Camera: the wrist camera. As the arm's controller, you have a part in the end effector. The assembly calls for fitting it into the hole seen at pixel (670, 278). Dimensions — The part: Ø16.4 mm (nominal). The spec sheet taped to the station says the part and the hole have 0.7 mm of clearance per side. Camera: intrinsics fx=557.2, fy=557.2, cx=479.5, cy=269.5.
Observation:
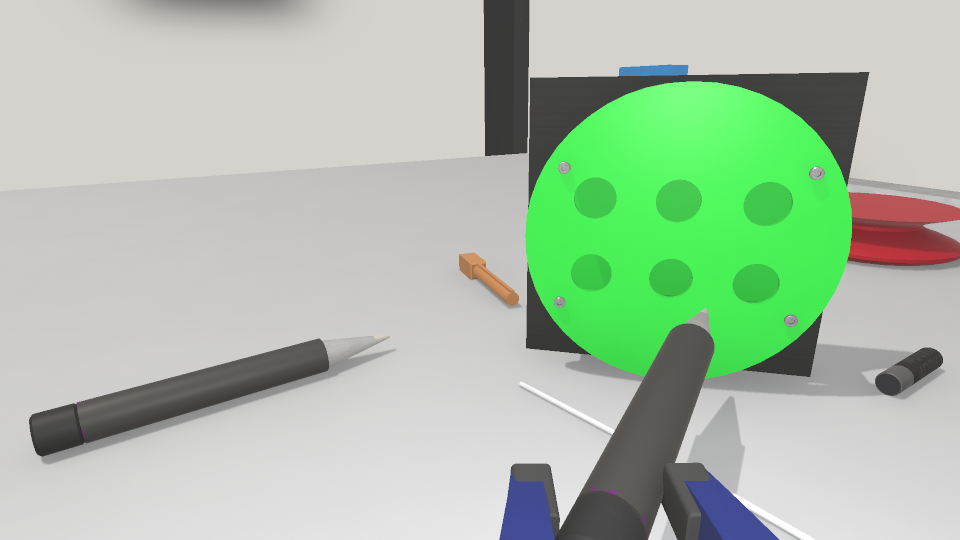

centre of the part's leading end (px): [705, 310]
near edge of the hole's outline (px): [665, 259]
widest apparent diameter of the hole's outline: 44 px
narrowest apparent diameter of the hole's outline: 39 px
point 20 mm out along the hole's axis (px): [674, 294]
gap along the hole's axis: 11.3 mm
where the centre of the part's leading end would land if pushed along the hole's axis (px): [702, 300]
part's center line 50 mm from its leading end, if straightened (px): [724, 366]
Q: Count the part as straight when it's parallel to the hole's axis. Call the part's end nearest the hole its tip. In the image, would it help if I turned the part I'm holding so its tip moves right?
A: No
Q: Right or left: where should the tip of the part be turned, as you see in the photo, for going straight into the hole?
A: left
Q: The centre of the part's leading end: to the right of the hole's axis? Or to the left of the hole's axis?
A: right
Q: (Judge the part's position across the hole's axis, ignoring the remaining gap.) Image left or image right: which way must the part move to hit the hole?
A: Image left
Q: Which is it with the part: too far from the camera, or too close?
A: Too far from the camera, 12.9 mm.
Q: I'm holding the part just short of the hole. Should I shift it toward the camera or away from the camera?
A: I should shift it toward the camera.
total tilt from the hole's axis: 15 deg
